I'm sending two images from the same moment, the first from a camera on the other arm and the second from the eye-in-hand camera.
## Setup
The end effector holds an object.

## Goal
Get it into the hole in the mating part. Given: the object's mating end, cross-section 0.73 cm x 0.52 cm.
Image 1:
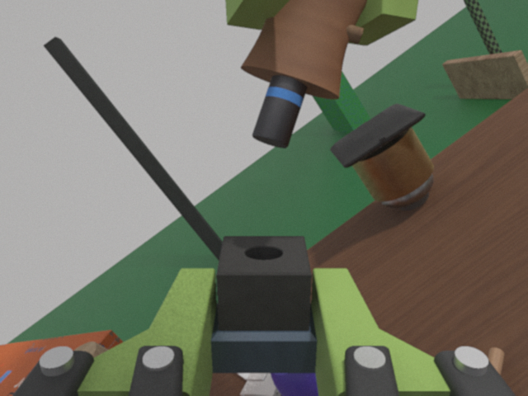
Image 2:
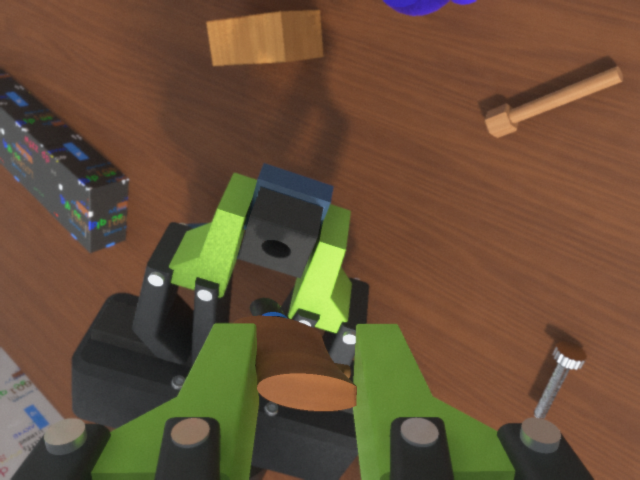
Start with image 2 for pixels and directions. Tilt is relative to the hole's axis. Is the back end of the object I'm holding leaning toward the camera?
Yes.
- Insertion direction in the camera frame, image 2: [0.12, -0.63, 0.77]
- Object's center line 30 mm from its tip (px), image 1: [316, 2]
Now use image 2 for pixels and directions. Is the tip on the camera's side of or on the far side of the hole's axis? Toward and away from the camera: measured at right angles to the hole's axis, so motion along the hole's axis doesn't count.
Camera's side
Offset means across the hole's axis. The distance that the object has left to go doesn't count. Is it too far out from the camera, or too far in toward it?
Too far in toward the camera, 2.2 mm.
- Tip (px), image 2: [264, 307]
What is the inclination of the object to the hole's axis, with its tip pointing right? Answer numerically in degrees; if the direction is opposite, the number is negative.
-19.5
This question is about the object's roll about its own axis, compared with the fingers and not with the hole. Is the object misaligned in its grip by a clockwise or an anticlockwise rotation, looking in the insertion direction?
Clockwise
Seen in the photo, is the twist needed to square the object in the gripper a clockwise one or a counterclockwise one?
It's a counterclockwise twist.
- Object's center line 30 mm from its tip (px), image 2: [304, 377]
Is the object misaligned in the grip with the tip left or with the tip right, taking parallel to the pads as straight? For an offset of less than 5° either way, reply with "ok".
Left
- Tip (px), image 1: [269, 142]
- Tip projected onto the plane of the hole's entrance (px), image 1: [269, 247]
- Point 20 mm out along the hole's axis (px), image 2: [260, 304]
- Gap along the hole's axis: 22.7 mm
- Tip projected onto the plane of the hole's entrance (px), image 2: [282, 244]
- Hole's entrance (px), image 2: [276, 249]
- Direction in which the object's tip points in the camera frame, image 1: [-0.31, 0.94, -0.12]
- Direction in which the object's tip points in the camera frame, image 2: [-0.33, -0.30, 0.90]
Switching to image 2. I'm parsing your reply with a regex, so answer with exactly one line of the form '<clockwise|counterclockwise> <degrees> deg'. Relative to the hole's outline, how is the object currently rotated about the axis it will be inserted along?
clockwise 5.2 deg
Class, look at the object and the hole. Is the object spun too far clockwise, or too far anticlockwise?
clockwise
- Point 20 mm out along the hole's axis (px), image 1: [264, 159]
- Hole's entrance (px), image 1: [264, 252]
